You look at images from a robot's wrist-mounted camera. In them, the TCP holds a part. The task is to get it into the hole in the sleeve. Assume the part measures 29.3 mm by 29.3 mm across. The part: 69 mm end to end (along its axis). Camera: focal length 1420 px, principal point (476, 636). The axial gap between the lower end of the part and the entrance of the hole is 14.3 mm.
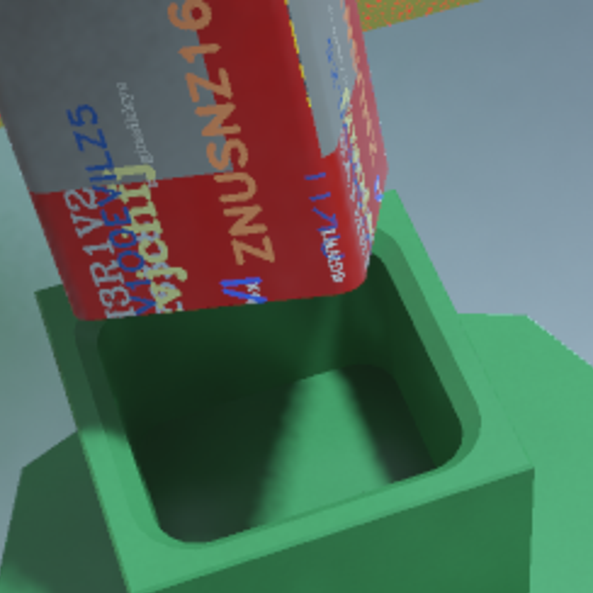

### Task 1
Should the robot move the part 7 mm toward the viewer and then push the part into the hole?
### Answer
Not yet. Swing the part's top 3.1° to the right and 19.8° toward the viewer, pivoting on its tip. Twist it 22.5° anticlockwise, as seen from its top. Then make that move, and guide it straight in.
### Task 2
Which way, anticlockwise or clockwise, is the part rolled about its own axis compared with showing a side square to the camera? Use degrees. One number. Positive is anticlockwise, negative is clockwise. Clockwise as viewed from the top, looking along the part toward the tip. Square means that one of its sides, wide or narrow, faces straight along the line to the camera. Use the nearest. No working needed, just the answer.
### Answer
-16.7
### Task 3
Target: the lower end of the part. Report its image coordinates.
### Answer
(238, 236)
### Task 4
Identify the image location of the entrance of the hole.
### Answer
(273, 373)
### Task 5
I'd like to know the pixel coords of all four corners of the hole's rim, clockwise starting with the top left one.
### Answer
(82, 306), (370, 223), (476, 445), (162, 545)
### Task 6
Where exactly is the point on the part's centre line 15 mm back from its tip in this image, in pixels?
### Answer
(199, 92)
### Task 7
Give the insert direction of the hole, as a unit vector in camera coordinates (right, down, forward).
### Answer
[0.01, 0.48, 0.87]
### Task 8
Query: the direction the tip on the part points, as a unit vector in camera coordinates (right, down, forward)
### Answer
[0.14, 0.73, 0.67]
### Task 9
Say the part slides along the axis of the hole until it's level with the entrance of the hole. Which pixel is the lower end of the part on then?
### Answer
(258, 329)
